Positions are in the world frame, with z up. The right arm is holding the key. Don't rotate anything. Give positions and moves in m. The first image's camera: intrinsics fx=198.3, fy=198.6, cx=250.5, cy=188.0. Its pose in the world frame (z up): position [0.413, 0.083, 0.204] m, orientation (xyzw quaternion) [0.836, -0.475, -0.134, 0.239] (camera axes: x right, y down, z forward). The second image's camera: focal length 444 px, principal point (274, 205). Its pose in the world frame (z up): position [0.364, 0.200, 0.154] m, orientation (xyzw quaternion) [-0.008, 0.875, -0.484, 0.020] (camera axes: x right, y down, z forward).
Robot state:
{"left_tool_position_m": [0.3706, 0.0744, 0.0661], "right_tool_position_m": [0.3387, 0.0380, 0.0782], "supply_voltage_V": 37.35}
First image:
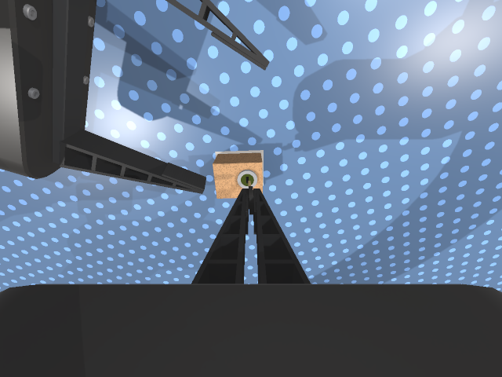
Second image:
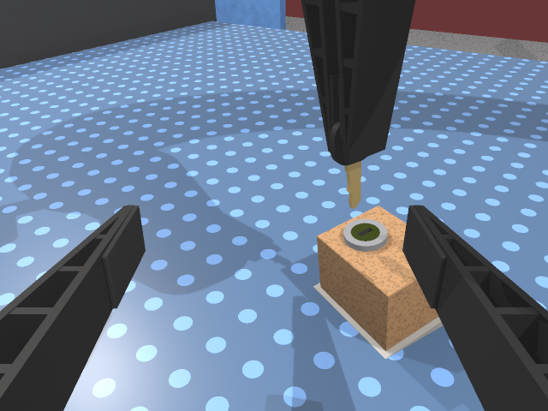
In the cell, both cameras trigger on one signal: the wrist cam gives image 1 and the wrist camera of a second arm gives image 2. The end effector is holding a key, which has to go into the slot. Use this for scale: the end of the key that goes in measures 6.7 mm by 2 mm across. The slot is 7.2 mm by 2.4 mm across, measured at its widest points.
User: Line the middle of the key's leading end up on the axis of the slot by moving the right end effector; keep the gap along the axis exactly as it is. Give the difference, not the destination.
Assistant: [-0.0053, -0.0007, 0.0005]
